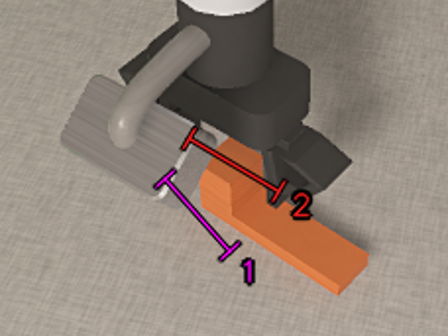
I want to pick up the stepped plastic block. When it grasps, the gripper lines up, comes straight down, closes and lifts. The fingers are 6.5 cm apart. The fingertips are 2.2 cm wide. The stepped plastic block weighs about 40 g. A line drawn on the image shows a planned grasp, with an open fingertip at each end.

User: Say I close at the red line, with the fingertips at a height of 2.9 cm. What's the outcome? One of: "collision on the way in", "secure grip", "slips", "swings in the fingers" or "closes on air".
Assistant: secure grip
